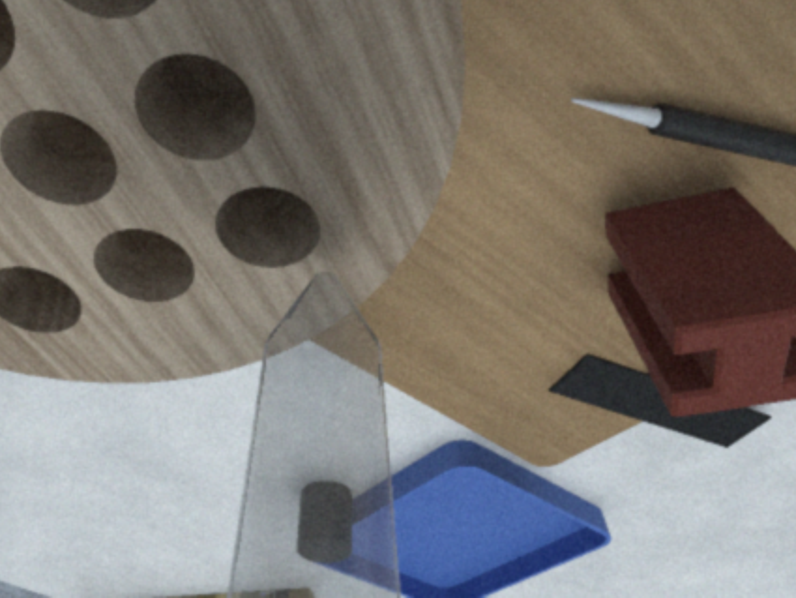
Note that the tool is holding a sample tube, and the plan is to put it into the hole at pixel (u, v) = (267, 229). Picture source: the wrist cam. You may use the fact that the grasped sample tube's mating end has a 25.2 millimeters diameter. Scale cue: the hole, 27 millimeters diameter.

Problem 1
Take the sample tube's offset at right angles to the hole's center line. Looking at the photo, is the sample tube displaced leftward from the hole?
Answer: No
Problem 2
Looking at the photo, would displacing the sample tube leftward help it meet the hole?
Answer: Yes
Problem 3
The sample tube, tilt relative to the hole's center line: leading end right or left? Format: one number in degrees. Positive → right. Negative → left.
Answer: -0.6
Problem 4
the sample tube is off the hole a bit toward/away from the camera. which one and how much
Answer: away, 6.5 mm
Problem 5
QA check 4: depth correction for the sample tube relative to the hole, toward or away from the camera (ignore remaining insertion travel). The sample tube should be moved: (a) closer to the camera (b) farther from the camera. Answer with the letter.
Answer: a
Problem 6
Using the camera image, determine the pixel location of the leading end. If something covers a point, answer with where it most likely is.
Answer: [325, 280]
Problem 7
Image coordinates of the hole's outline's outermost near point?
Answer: [271, 187]
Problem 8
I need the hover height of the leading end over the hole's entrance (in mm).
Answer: 9.2
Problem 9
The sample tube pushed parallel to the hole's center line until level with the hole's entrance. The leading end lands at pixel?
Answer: [326, 255]
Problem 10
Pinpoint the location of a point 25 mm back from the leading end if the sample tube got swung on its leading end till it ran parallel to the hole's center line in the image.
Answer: [320, 367]
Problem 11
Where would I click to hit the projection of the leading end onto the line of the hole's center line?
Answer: [262, 254]
